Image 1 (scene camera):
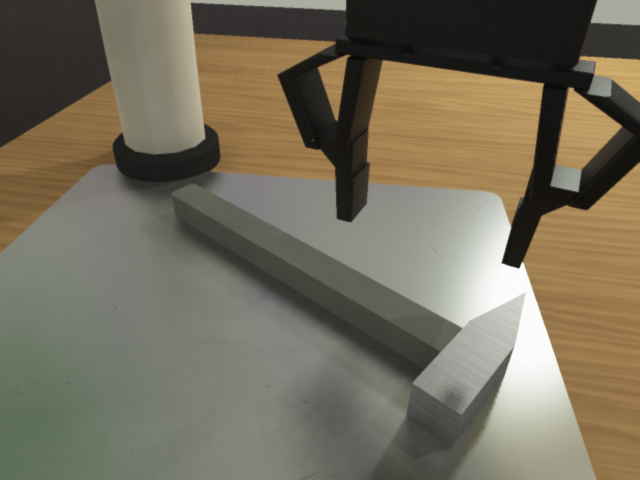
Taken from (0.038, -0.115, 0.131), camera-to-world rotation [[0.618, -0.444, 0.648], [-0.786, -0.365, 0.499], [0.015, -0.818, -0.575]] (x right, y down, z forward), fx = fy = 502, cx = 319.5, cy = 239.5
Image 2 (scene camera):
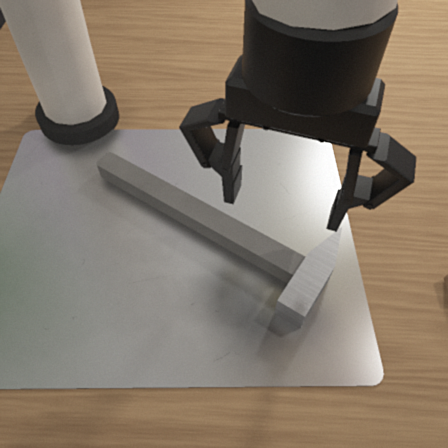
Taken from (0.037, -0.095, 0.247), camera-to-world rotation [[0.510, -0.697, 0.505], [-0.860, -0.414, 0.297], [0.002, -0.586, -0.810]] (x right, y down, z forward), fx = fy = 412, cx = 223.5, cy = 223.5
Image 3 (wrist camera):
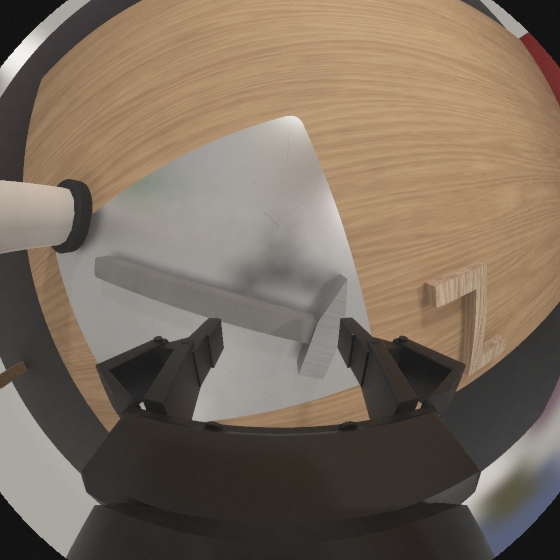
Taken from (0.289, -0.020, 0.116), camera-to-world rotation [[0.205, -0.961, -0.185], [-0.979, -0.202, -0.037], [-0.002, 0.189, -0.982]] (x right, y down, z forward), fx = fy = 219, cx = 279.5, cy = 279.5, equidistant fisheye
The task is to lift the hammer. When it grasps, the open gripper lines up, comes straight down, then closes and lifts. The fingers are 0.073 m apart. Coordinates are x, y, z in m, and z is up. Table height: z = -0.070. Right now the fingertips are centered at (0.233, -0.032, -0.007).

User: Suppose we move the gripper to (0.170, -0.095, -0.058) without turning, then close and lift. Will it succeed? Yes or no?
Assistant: No

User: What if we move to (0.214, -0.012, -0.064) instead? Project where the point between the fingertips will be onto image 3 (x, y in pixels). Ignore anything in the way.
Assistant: (253, 321)

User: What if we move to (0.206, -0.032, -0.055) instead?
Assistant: (274, 338)

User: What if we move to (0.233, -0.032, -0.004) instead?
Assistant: (280, 336)

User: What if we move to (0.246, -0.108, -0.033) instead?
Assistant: (378, 319)

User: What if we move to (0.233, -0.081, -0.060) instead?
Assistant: (334, 317)

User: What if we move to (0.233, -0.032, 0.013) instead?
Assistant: (280, 350)

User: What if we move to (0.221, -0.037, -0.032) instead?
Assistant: (284, 335)

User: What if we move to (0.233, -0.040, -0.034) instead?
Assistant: (290, 320)
